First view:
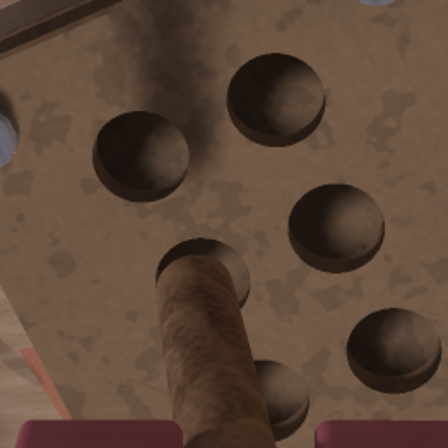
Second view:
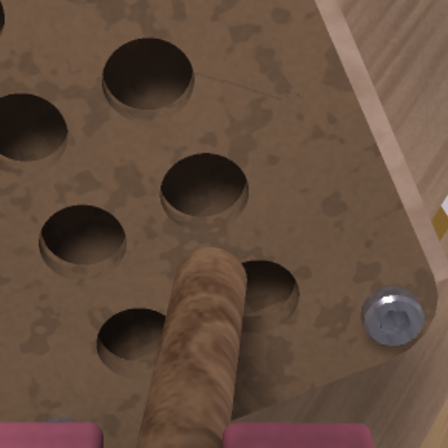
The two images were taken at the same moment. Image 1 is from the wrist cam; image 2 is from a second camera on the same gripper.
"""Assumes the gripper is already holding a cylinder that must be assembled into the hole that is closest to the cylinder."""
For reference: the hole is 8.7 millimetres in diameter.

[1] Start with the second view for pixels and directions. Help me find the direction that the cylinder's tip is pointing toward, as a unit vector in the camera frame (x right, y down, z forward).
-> [0.15, -0.31, 0.94]
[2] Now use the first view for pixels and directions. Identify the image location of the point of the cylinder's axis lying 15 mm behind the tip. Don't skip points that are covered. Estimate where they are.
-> (214, 390)
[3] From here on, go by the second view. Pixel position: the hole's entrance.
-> (204, 193)
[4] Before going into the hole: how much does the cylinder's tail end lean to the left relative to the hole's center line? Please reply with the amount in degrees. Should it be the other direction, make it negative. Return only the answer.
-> 10
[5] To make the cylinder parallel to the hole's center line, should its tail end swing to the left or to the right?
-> right
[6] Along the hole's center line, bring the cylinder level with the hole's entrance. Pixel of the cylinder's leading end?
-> (206, 227)
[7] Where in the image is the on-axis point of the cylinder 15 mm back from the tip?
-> (193, 380)
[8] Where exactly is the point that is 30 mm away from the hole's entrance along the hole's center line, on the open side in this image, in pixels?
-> (234, 409)
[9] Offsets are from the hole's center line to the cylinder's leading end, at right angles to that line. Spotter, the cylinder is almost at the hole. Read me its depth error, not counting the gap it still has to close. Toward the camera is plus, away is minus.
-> -3.9 mm
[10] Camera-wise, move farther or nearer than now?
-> Nearer
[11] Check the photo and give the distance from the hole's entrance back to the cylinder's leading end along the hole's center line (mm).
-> 7.6
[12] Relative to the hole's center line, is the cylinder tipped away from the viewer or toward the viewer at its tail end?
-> toward
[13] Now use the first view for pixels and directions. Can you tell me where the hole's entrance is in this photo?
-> (202, 282)
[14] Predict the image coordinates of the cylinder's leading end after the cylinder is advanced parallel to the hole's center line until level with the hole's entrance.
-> (200, 242)
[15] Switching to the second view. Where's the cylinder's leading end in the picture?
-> (212, 272)
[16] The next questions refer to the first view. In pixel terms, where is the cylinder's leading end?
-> (193, 284)
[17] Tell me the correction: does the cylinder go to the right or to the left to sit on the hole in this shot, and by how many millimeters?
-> To the right, 0.8 millimeters
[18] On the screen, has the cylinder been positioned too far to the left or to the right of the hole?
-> It has been positioned too far to the left.
